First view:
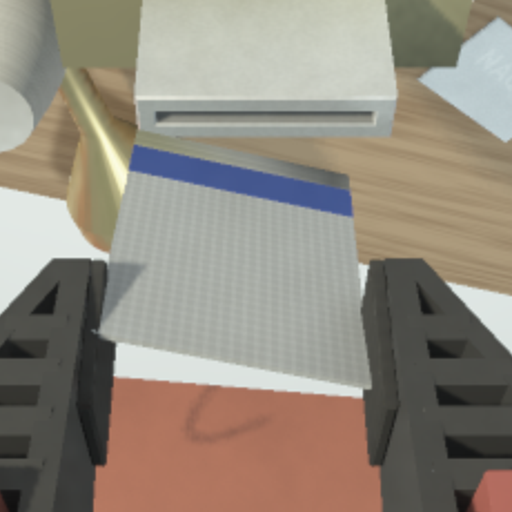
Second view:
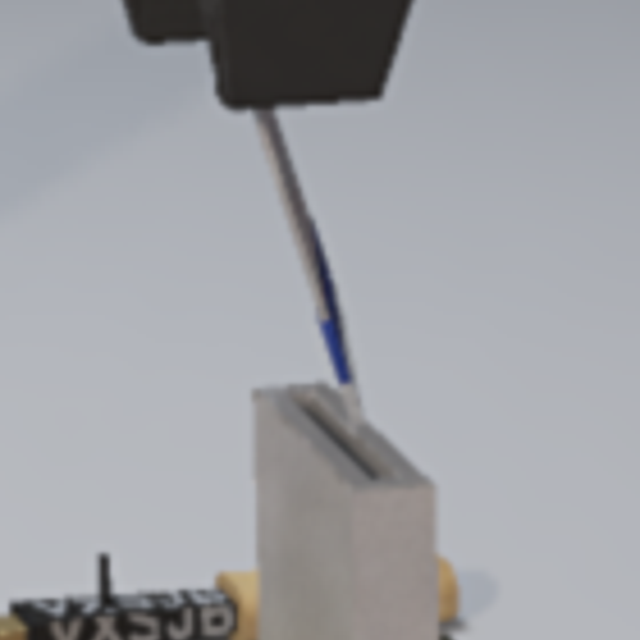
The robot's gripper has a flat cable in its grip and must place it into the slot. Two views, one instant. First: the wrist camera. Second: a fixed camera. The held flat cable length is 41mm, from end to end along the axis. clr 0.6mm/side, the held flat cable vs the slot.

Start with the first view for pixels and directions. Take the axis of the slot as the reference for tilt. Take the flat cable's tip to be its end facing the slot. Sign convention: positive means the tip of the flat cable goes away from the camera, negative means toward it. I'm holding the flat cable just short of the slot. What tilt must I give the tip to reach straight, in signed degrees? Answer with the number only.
-16.8
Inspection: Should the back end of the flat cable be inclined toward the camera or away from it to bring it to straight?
The back end should be inclined 16.8° away from the camera.
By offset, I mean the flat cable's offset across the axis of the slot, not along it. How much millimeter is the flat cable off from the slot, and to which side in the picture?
3 mm to the left
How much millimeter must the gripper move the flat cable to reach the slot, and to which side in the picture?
3 mm to the right
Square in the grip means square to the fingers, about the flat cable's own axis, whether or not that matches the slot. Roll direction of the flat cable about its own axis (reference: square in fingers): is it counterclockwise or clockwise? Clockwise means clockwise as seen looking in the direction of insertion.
clockwise
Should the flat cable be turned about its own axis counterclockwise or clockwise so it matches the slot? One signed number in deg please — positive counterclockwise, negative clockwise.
12.7
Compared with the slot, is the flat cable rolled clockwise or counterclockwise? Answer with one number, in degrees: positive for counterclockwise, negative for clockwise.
-12.7
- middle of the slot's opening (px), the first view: (265, 118)
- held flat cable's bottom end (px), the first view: (243, 155)
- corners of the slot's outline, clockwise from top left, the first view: (155, 112), (375, 112), (373, 124), (156, 124)
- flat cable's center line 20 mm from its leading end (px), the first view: (239, 242)
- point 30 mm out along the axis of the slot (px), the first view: (269, 299)
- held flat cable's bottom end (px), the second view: (348, 368)
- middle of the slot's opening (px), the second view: (339, 432)
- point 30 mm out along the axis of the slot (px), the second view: (332, 108)
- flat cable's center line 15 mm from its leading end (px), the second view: (298, 217)
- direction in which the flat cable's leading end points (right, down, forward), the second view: [0.32, 0.91, 0.26]
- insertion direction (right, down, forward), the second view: [0.04, 0.98, 0.20]
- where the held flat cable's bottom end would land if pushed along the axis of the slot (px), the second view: (349, 440)
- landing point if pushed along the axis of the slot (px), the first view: (243, 119)
